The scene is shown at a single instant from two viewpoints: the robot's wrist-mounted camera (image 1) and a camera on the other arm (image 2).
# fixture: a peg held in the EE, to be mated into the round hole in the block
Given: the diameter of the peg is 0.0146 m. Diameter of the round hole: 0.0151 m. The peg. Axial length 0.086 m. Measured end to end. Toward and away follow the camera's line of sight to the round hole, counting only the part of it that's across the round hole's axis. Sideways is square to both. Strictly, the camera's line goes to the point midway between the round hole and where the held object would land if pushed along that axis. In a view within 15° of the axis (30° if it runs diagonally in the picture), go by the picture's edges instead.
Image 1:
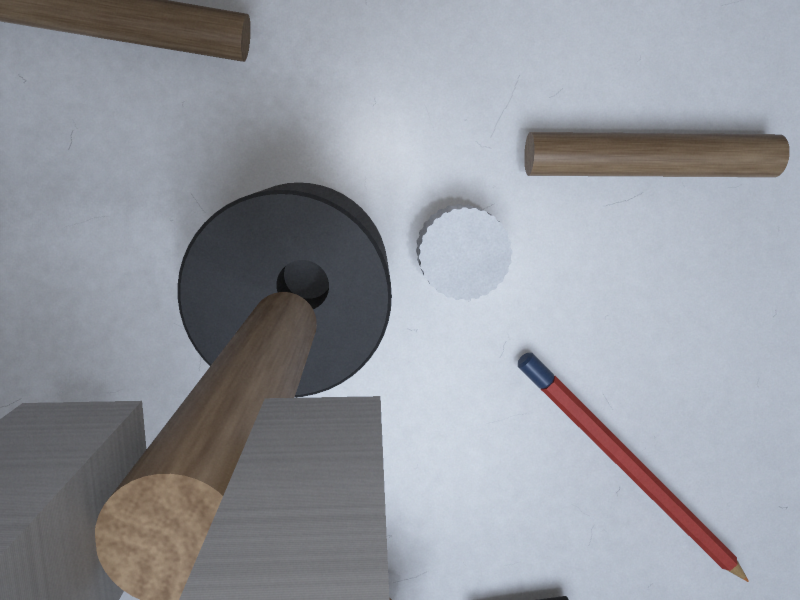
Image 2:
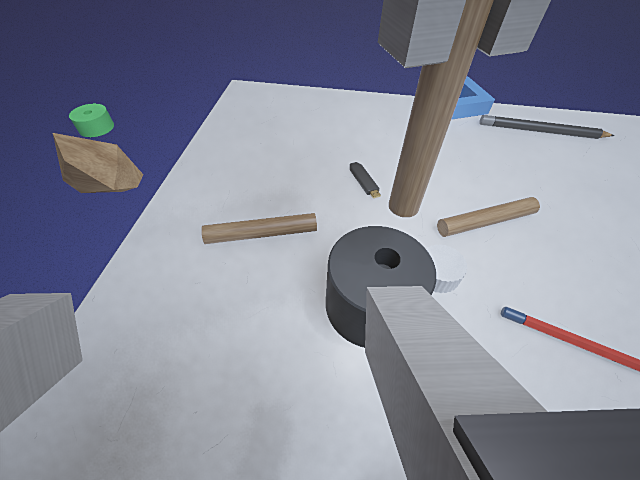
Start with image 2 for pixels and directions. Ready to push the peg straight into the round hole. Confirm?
Yes. It's lined up and straight, so push it straight in.
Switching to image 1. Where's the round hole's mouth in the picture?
[302, 285]
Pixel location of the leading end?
[284, 323]
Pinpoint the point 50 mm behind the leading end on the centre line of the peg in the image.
[241, 405]
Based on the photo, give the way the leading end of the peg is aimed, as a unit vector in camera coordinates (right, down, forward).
[-0.04, -0.21, 0.98]
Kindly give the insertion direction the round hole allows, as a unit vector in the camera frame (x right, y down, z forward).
[-0.05, -0.21, 0.98]
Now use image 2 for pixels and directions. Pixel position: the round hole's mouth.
[387, 258]
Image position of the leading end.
[403, 206]
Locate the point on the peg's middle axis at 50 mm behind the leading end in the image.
[433, 107]
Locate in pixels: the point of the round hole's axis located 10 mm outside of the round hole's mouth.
[390, 247]
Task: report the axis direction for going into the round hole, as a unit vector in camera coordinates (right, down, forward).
[-0.02, 0.63, 0.78]
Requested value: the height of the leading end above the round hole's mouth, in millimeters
42.6 mm
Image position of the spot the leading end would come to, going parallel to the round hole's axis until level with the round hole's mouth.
[387, 258]
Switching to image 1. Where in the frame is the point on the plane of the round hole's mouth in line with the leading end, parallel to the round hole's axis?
[303, 286]
